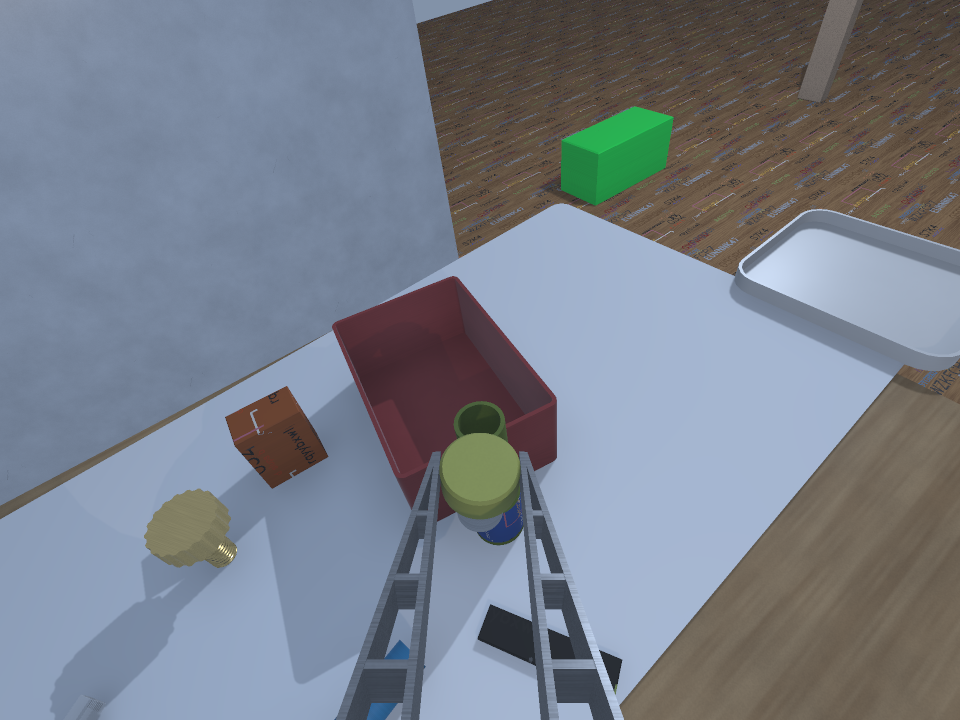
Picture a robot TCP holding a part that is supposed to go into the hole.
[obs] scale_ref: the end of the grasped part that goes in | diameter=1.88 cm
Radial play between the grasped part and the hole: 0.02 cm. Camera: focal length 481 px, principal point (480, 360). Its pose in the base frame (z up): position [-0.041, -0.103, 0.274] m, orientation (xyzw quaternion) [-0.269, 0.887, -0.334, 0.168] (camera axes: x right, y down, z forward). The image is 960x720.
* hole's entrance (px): (479, 421)
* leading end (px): (480, 509)
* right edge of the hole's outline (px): (499, 416)
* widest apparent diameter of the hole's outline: 43 px
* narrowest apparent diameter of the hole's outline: 34 px
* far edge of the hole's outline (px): (475, 405)
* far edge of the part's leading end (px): (475, 488)
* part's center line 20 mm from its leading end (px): (480, 484)
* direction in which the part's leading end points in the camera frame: [0.00, 0.66, 0.75]
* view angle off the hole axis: 37 degrees
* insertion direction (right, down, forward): [0.12, 0.68, 0.72]

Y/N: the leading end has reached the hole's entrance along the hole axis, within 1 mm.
no
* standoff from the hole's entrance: 7 mm
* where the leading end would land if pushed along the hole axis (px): (482, 517)

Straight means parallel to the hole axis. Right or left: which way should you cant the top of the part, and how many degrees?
Left, 6 degrees

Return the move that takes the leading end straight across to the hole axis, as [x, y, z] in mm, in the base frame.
[27.9, -35.7, 0.0]

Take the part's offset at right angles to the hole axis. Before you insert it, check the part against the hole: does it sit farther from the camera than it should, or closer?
Closer

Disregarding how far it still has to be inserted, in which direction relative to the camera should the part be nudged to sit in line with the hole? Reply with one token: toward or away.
away

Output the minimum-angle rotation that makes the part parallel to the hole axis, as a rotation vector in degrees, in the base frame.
[-3, 7, 0]

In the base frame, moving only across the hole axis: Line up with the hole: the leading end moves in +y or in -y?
-y

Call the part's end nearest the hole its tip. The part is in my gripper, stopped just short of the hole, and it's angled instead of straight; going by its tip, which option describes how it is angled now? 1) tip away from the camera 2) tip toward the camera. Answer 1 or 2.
1
